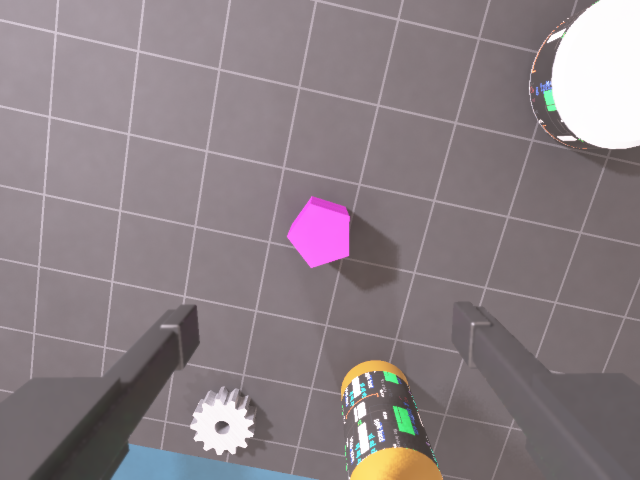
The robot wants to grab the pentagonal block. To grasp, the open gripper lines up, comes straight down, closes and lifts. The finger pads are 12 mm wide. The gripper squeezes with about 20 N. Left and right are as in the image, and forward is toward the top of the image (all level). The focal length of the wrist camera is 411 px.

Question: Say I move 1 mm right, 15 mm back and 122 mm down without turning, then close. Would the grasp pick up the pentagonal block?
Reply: No.

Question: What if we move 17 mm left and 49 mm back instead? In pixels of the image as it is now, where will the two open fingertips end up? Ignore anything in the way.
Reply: (161, 446) and (397, 445)

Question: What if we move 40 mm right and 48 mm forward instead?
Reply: (314, 183) and (589, 180)

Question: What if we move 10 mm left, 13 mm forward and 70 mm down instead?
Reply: (217, 243) and (390, 241)

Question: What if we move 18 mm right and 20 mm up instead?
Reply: (239, 351) and (533, 349)
